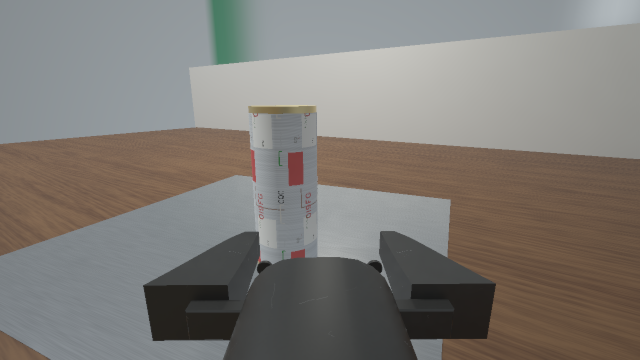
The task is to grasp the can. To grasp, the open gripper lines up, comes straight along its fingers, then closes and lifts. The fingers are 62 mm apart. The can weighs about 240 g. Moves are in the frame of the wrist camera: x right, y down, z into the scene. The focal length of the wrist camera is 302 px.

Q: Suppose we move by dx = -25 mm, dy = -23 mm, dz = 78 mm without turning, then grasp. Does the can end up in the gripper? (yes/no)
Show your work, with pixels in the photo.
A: Open fingertips: [246, 192] and [326, 191]
Their height above the table: 70 mm
Way in: clear.
The fingers overlap it by 7 mm from their tips.
They meet a corner or a slope.
That's too steep for friction to hold.
Answer: no

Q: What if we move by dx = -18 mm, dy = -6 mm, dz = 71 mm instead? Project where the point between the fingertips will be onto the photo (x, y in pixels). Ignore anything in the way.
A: [295, 215]

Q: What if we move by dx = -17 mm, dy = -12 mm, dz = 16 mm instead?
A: [290, 215]
